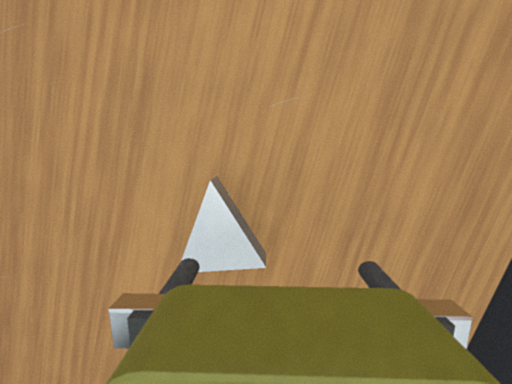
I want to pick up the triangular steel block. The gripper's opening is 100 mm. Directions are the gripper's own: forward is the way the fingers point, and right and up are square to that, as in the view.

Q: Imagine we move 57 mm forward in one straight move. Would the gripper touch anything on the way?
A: Yes.

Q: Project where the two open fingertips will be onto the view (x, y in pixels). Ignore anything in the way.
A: [216, 234] and [332, 235]
